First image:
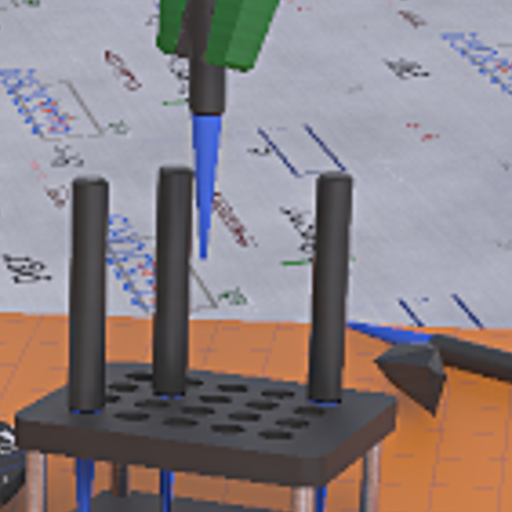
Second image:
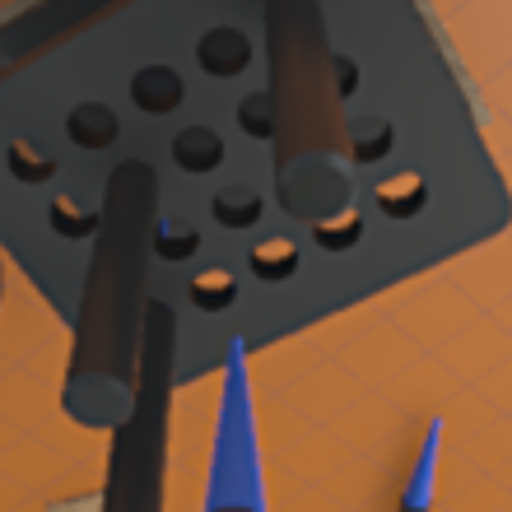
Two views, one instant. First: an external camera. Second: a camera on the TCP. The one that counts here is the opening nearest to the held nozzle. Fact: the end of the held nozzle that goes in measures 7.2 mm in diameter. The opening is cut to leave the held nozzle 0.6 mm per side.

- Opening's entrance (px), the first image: (197, 410)
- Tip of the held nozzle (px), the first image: (203, 259)
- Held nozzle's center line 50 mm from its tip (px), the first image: (208, 41)
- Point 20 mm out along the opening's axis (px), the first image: (200, 328)
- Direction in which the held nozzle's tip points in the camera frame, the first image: [-0.03, 0.94, 0.34]
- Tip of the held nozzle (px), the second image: (236, 341)
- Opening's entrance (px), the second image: (236, 207)
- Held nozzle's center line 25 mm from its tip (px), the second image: (235, 472)
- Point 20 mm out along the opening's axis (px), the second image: (236, 275)
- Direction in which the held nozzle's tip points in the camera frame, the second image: [0.01, -0.48, 0.88]
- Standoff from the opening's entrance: 36 mm
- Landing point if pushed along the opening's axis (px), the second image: (236, 206)
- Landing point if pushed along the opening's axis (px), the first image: (198, 410)
